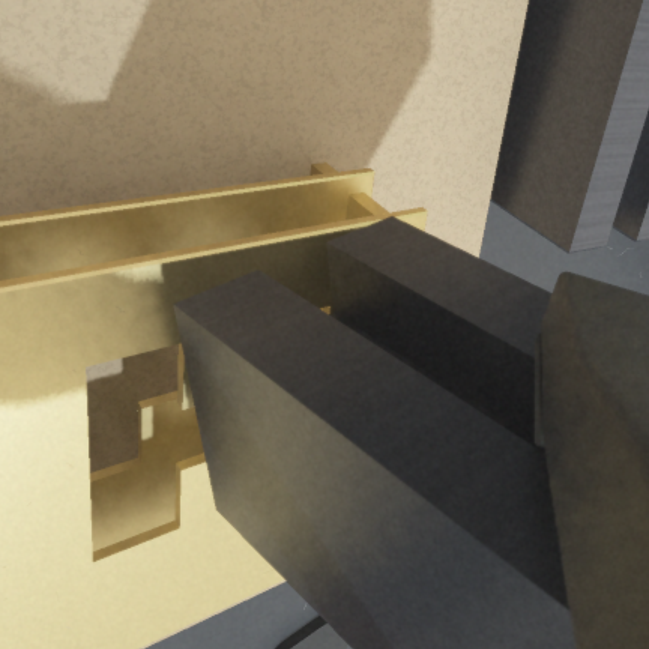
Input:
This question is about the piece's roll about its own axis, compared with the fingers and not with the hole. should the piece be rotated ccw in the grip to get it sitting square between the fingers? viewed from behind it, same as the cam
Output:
no
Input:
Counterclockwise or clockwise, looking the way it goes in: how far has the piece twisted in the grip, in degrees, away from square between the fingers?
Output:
counterclockwise, 16.7 degrees
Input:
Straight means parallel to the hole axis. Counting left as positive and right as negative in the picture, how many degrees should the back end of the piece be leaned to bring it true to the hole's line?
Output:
8.1°
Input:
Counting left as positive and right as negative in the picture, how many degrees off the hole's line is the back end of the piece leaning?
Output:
-8.1°
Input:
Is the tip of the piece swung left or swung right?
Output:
It's swung left.
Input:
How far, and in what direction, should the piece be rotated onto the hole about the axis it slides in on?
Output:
8.2 degrees clockwise
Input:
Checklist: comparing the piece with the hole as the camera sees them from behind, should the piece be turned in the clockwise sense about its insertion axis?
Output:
Yes
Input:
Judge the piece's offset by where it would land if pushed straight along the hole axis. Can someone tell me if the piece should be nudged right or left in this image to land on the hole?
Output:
It should be nudged left.
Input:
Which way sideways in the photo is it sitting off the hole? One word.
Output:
right
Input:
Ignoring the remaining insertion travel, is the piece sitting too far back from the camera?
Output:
No.
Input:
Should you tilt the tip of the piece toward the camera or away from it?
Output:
toward
